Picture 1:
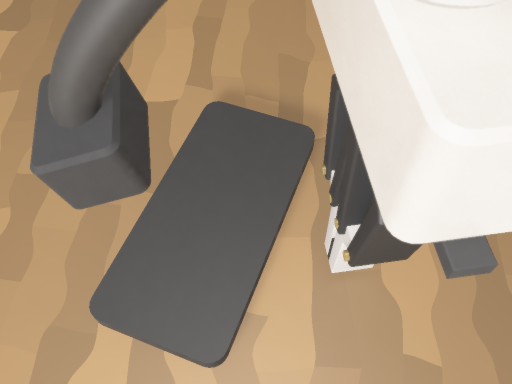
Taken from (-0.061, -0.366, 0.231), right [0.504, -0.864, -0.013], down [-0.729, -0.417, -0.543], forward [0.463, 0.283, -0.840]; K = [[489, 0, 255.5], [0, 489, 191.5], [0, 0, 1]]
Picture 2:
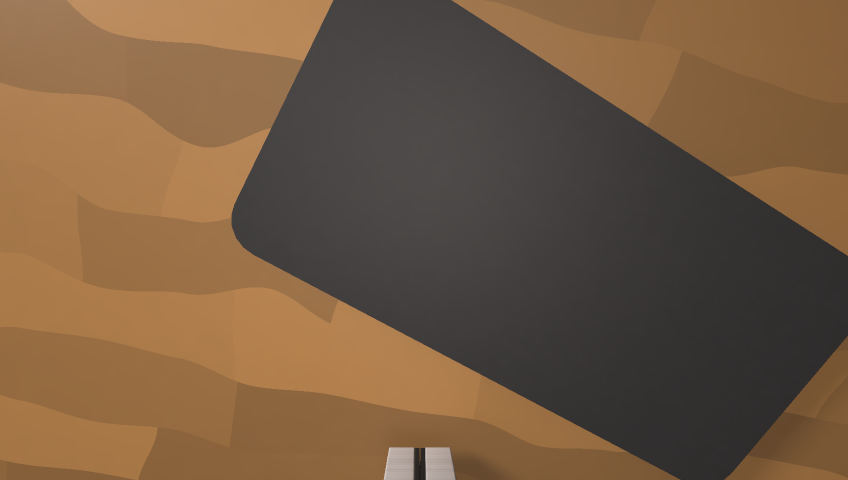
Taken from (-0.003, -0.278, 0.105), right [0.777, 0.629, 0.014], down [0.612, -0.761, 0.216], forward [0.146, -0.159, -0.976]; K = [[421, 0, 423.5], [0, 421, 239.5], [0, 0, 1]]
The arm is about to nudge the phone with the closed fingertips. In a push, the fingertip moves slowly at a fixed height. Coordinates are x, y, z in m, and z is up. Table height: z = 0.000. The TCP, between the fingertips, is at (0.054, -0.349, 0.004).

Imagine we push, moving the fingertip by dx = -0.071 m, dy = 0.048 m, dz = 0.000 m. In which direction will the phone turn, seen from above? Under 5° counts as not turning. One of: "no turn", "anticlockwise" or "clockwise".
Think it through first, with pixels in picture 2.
The push goes from (419, 479) to (313, 184).
In picture 2, it goes mostly up.
The center of mass is at (557, 256).
The push's line passes left of the center of mass.
Pushing up, left of the center of mass, turns it clockwise.
Answer: clockwise
